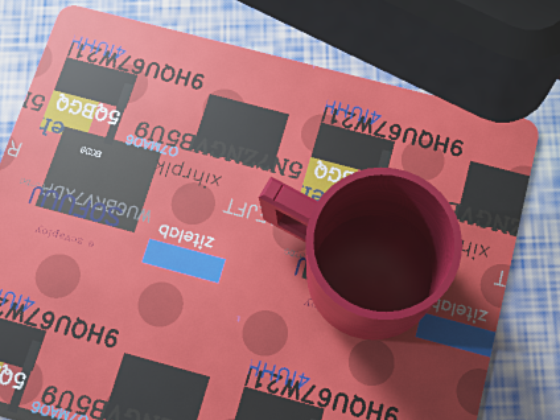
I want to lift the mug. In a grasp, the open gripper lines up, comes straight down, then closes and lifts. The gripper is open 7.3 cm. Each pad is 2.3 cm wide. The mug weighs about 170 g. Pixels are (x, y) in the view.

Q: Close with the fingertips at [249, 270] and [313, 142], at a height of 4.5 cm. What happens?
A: It's held firmly, and lifts cleanly.
